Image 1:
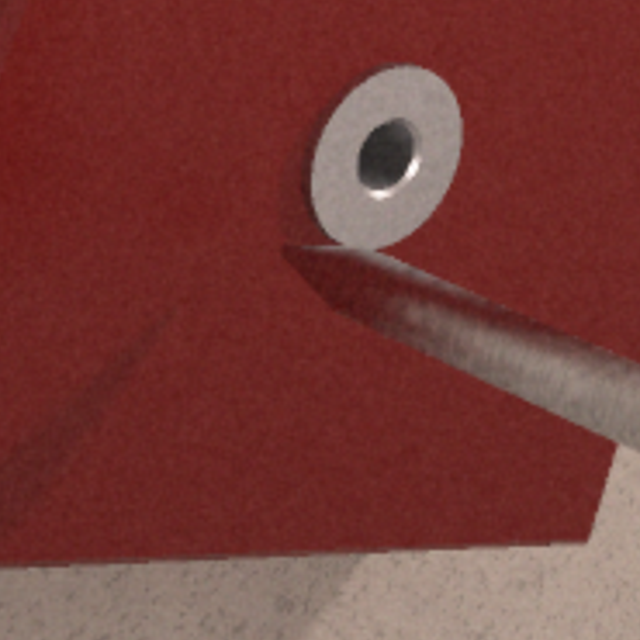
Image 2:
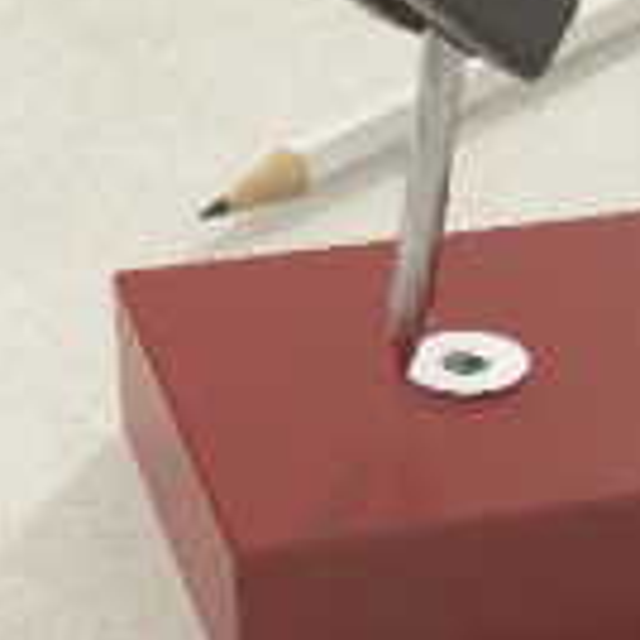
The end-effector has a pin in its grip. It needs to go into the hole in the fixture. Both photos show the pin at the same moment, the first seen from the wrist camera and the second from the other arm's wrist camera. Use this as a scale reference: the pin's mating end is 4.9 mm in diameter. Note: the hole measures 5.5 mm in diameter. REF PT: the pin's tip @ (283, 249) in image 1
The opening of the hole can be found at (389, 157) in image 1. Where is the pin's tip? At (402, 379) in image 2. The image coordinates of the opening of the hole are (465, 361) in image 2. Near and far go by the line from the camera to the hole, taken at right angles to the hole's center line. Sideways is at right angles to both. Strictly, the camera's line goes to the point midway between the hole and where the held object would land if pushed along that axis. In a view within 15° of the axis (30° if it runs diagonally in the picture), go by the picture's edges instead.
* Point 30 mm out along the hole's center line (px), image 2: (466, 116)
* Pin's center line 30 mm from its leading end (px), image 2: (435, 125)
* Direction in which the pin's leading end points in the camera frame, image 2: [-0.15, 0.86, 0.50]
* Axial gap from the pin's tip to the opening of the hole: 2.7 mm
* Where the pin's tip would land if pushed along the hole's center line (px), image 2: (402, 401)
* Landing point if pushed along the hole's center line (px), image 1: (261, 238)
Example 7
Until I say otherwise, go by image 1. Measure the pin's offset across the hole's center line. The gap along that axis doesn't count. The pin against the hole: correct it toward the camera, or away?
away
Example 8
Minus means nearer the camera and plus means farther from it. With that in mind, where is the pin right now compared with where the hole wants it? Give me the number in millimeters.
-7.7 mm
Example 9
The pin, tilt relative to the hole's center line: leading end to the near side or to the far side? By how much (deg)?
Near side, 7°
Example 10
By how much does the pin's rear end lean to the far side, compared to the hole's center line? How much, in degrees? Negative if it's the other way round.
7
